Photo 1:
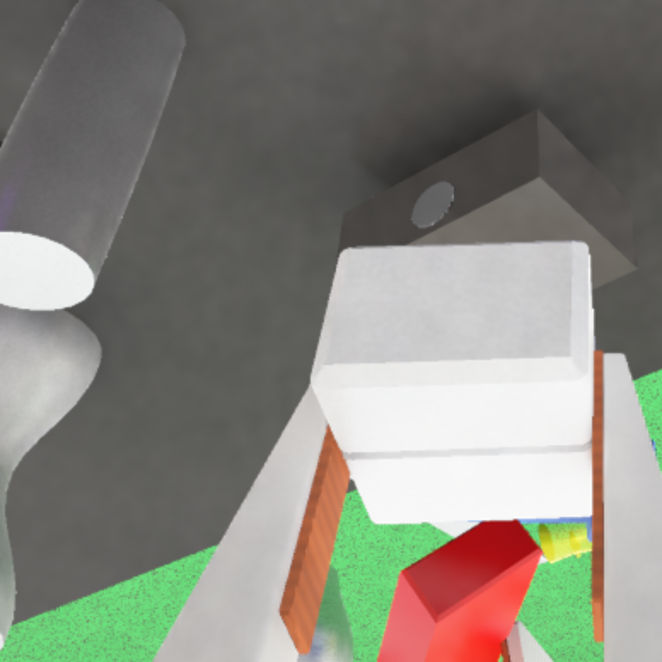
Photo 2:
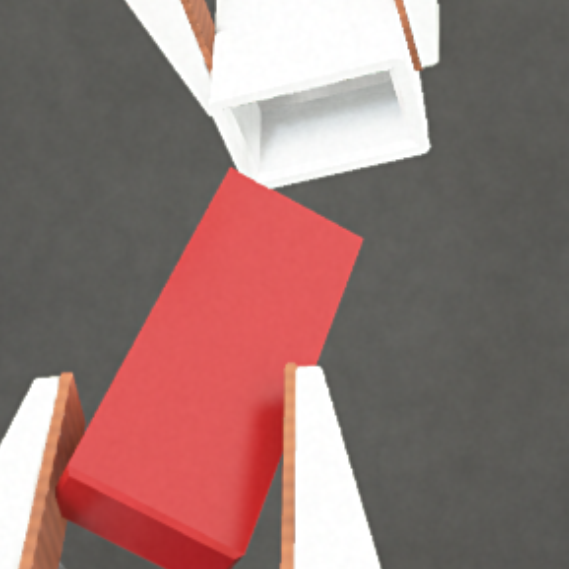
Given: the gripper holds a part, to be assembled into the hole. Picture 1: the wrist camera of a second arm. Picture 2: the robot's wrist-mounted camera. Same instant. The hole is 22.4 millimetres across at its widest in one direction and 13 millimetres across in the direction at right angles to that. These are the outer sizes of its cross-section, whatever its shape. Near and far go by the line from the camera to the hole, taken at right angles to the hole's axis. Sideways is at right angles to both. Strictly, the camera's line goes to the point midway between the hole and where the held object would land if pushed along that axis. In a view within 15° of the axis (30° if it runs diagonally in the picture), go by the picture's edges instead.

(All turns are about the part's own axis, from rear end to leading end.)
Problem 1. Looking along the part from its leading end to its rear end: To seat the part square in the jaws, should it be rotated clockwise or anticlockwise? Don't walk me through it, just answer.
clockwise
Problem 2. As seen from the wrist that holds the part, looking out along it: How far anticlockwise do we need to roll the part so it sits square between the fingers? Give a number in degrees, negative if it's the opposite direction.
27
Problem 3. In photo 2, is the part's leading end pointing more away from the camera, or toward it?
away
